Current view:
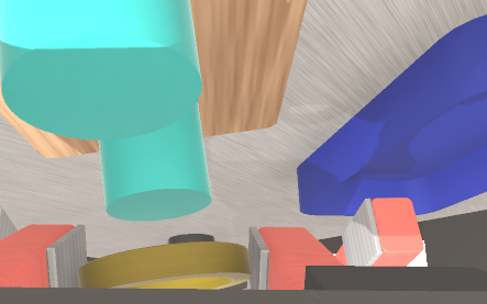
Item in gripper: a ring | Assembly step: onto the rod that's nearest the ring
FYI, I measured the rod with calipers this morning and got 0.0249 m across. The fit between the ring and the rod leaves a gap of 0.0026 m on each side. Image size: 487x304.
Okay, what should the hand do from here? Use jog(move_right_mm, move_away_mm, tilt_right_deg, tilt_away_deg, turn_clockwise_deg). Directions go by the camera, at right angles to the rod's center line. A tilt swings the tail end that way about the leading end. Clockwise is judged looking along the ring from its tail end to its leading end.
jog(0.5, 1.1, 0, 0, 0)
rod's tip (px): x=159, y=206
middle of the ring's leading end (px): x=164, y=262
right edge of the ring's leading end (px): x=247, y=251
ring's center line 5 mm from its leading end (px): x=167, y=283
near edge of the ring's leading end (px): x=162, y=244
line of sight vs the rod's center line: 73 degrees
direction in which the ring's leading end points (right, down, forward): [-0.14, -0.98, 0.15]
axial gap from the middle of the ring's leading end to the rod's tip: 1.36 cm
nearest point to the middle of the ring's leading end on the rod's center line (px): x=166, y=262
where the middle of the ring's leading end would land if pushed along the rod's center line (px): x=157, y=205
